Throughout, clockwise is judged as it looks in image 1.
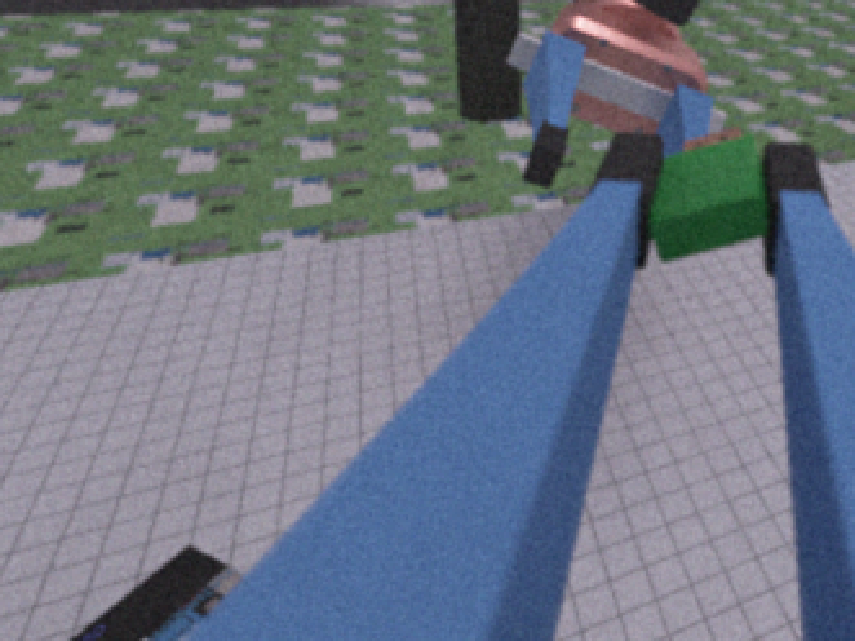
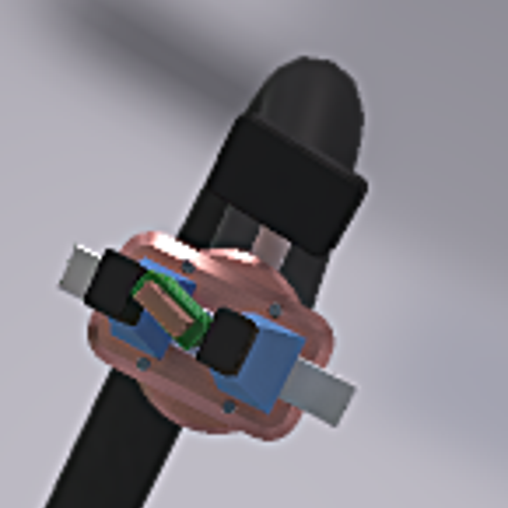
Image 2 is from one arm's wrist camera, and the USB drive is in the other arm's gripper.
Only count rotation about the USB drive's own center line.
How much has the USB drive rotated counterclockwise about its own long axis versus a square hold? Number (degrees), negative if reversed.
19
